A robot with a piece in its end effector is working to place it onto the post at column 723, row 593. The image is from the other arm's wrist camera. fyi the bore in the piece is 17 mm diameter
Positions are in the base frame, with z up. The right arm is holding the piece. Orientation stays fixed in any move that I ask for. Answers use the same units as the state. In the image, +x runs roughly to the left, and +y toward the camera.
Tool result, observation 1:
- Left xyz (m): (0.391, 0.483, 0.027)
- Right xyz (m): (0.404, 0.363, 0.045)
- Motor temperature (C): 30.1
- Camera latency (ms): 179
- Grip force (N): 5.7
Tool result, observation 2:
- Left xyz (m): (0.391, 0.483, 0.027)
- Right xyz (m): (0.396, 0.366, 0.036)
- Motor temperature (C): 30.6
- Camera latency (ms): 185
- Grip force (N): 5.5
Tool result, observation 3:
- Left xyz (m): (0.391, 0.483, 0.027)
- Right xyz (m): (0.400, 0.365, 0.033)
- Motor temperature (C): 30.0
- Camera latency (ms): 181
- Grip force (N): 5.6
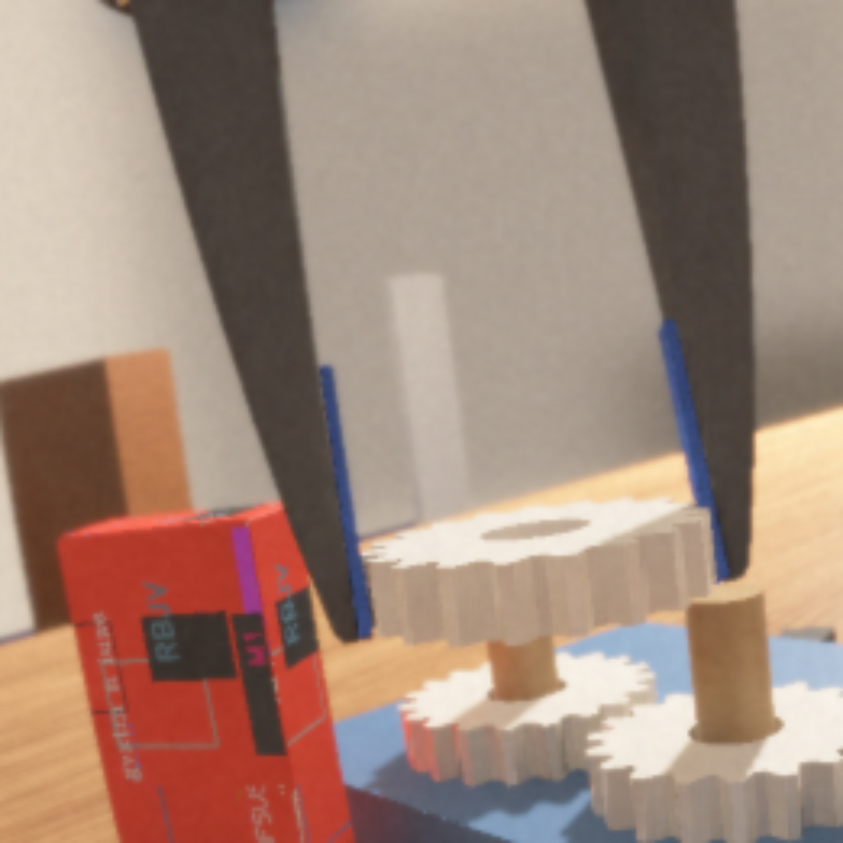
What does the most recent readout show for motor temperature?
30.0 C

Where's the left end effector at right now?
(0.391, 0.483, 0.027)

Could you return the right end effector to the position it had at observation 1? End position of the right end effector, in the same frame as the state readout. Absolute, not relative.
(0.404, 0.363, 0.045)
